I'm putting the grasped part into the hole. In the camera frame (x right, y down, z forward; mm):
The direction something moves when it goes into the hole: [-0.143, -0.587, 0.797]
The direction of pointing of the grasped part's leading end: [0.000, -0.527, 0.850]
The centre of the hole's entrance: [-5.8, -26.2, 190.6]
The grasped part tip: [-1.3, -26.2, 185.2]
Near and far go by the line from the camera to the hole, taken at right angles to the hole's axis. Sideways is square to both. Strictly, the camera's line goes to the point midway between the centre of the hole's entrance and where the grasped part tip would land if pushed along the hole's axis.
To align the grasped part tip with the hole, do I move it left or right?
Left
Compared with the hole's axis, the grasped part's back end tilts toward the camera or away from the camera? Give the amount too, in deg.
Toward, 6 degrees
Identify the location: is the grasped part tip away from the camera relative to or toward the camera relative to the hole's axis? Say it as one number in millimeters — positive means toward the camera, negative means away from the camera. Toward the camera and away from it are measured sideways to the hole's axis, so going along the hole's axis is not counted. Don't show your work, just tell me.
+2.3
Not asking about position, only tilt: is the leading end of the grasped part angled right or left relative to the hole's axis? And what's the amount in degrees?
Right, 7 degrees
